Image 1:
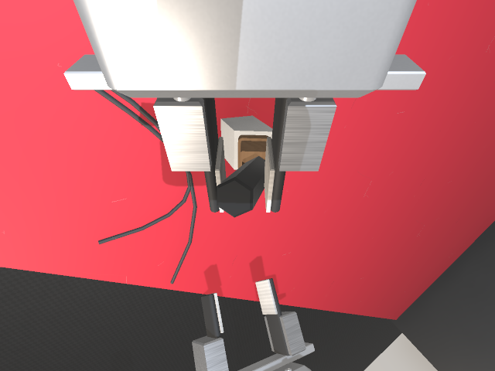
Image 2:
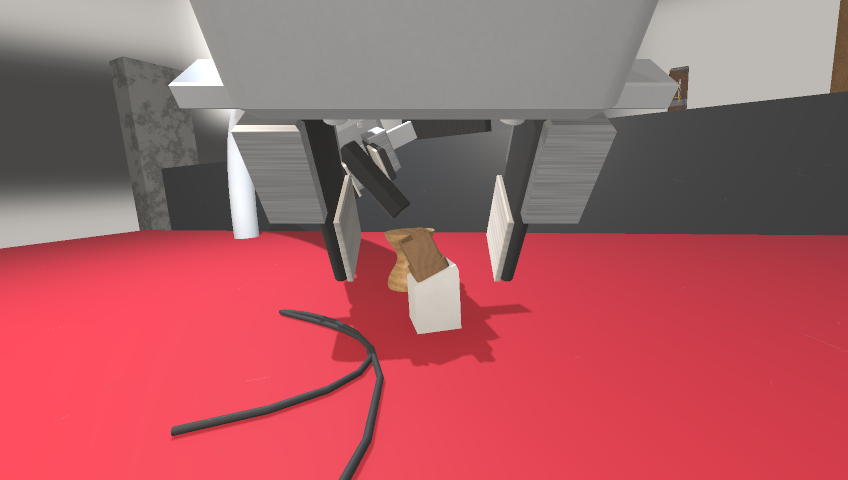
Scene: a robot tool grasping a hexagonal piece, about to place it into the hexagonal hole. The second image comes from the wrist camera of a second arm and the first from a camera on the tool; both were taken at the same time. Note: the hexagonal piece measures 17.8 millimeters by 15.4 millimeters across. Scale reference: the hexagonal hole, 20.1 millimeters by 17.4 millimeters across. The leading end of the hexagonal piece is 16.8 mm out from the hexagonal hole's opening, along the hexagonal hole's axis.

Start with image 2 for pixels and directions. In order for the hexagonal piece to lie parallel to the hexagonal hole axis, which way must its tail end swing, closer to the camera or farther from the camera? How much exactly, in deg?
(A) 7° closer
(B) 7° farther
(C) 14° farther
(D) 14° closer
D
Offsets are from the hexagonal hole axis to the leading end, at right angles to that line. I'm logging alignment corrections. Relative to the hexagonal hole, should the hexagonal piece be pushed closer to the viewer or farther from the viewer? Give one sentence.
It should be pushed closer to the viewer.
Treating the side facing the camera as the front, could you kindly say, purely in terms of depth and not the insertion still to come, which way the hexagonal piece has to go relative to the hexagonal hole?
Toward the front
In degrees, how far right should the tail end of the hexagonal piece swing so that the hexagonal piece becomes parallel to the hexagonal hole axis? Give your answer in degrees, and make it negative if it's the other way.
15
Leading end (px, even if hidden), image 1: (258, 169)
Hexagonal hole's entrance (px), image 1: (254, 166)
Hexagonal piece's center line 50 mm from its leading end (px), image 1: (238, 193)
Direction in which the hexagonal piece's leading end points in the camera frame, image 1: [0.22, -0.25, 0.94]
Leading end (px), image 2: (402, 212)
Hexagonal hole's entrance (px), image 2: (412, 236)
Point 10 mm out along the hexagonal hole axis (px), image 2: (406, 223)
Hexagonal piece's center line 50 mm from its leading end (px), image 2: (353, 157)
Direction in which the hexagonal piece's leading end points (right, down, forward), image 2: [0.66, 0.75, -0.02]
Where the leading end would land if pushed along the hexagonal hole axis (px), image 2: (413, 234)
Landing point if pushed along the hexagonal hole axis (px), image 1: (257, 158)
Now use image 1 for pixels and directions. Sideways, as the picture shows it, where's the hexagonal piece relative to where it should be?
Too far right
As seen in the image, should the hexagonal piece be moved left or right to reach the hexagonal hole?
Left
